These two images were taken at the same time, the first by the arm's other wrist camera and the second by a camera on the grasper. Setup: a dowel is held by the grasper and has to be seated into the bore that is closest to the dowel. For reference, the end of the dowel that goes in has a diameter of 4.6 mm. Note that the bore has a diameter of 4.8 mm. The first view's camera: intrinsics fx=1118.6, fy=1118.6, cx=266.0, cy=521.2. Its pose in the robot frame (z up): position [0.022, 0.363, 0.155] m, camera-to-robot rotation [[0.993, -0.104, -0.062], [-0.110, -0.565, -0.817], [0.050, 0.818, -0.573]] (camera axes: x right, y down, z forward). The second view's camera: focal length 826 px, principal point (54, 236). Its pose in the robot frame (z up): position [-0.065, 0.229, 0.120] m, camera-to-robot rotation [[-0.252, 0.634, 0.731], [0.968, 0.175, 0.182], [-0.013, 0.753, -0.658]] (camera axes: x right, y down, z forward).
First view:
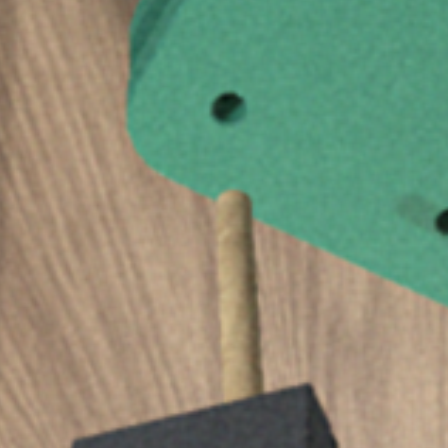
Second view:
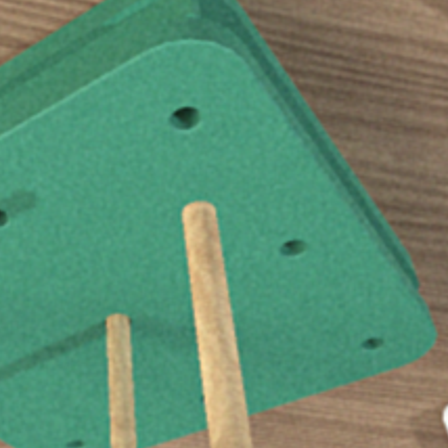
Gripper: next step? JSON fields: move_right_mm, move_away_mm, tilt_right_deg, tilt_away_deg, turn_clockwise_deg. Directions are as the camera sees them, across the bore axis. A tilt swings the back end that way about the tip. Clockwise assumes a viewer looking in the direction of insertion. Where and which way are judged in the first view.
{"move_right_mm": 0.0, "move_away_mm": 0.0, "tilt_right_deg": 0, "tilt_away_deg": 0, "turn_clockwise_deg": 0}
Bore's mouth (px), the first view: (229, 109)
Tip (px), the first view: (234, 204)
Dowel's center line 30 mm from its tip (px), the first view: (243, 380)
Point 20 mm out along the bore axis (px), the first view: (234, 204)
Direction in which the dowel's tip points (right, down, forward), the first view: [-0.05, -0.82, 0.57]
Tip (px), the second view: (198, 212)
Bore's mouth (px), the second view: (185, 120)
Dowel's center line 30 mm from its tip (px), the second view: (224, 398)
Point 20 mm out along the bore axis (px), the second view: (198, 212)
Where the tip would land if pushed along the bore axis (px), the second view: (185, 120)
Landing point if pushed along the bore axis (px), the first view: (229, 109)
